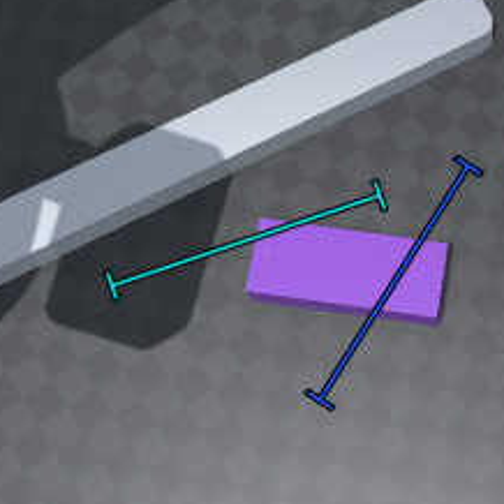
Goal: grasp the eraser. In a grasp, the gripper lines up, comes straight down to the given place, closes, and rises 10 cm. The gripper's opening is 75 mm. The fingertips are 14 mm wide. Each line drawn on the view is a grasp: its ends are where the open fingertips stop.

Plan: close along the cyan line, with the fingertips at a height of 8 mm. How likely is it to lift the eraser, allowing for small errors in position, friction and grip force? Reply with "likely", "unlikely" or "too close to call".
unlikely
